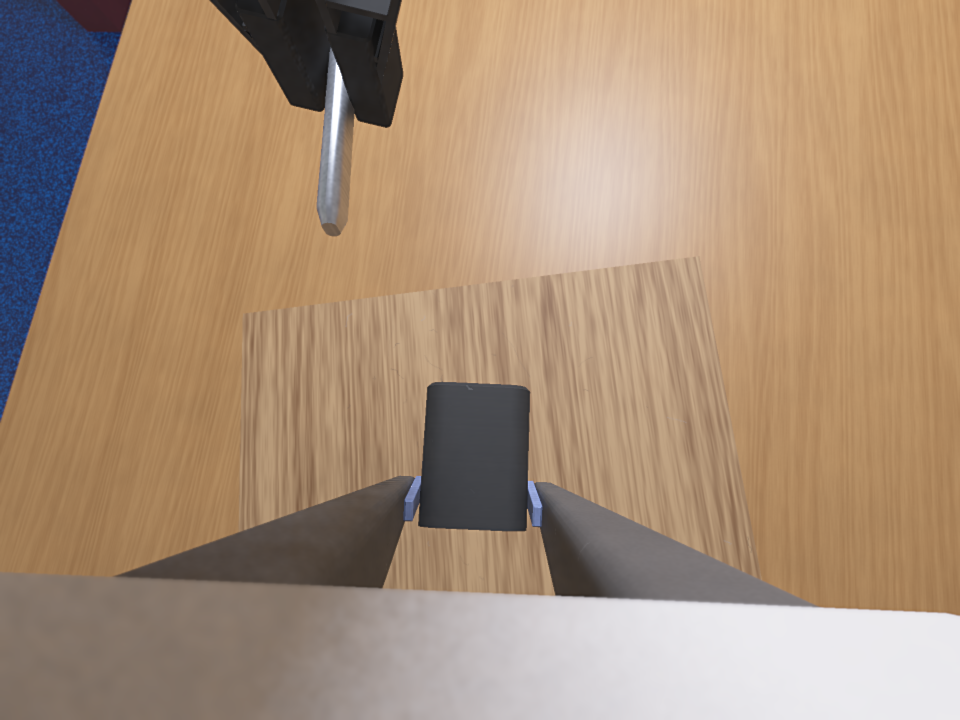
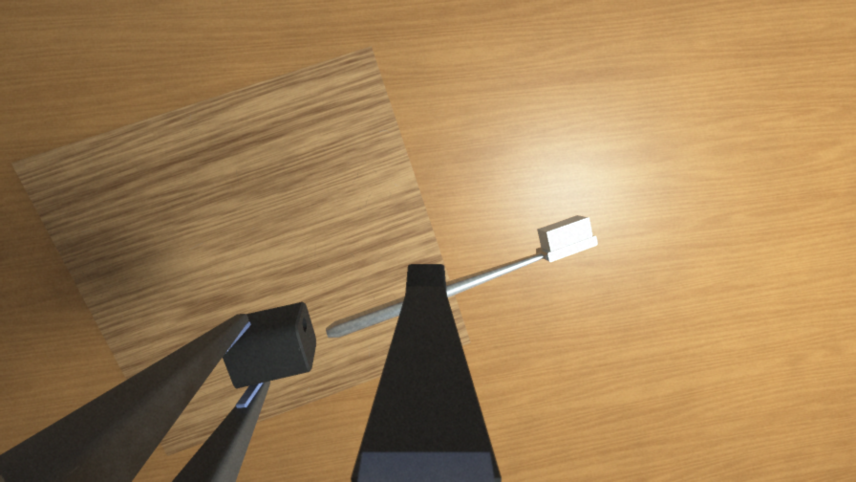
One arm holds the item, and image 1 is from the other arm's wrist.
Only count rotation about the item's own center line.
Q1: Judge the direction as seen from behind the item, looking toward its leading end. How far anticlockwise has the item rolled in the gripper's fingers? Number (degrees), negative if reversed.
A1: -12
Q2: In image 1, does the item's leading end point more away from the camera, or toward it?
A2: Toward
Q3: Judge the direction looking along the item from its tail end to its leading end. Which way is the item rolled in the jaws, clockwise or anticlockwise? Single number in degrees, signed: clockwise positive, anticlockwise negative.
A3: 12
